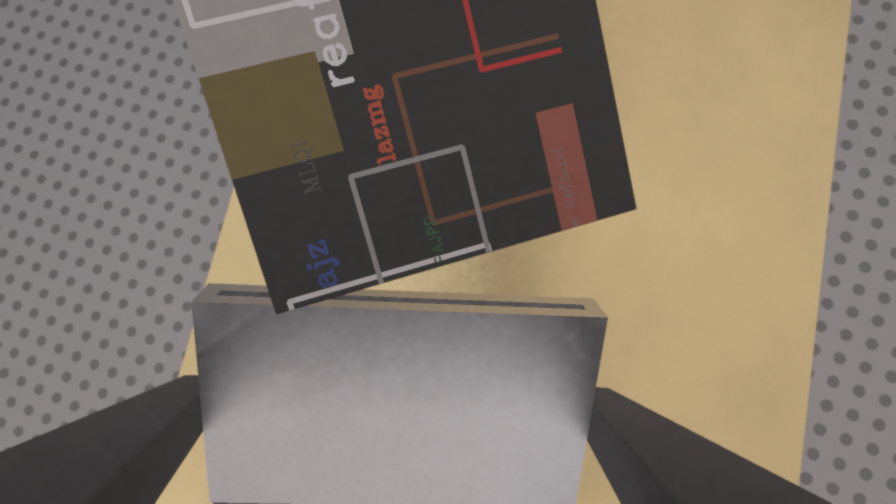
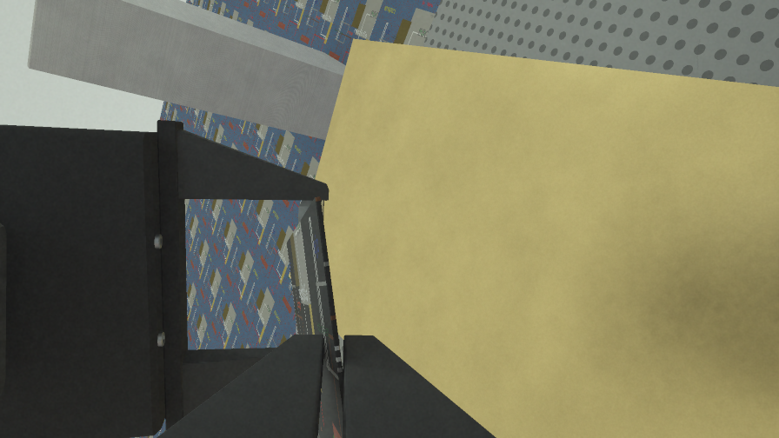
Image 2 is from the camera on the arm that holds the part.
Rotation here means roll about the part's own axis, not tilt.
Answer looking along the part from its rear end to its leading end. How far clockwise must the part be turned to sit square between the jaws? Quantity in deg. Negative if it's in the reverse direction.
10

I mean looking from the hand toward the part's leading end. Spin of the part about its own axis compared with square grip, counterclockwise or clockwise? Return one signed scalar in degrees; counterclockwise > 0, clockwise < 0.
10
